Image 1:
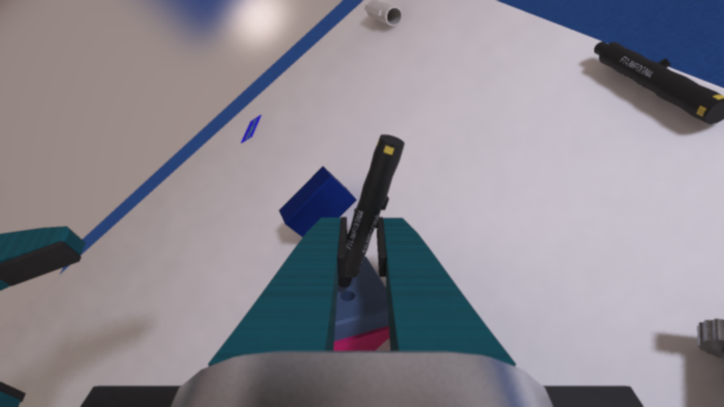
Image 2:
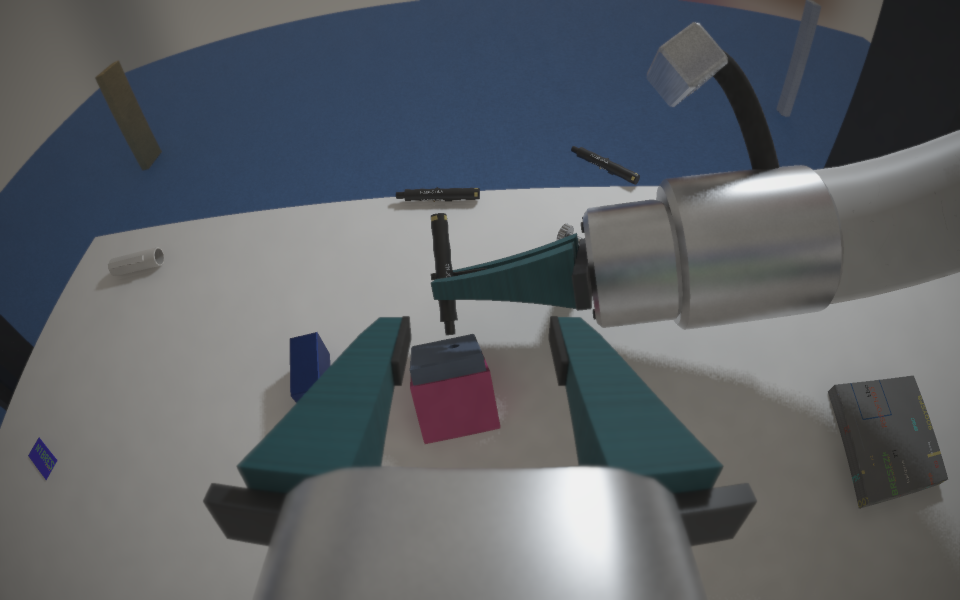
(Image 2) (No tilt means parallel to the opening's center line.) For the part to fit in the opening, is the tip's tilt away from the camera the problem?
No
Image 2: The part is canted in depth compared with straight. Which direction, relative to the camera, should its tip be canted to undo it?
Away from the camera
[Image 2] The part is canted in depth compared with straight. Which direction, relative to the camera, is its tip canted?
Toward the camera
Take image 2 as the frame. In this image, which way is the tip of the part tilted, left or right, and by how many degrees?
Left, 6 degrees
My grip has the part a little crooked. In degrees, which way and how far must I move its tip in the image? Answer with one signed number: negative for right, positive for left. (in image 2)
-6°
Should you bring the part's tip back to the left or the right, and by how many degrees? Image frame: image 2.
The right, 6°
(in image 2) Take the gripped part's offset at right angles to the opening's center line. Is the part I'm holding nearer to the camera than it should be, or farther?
It's nearer than it should be.
